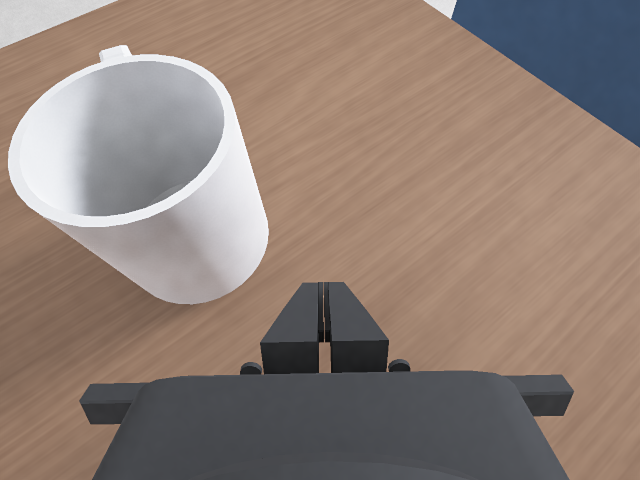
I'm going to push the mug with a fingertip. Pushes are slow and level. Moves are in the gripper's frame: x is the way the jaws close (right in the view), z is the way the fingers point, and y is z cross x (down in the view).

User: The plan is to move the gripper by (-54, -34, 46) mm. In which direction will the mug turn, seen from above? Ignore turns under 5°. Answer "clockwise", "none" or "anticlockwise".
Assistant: anticlockwise

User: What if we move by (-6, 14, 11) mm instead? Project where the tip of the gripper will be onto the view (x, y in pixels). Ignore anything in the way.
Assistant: (309, 299)

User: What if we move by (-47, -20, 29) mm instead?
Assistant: (206, 209)

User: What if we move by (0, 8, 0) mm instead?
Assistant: (323, 303)
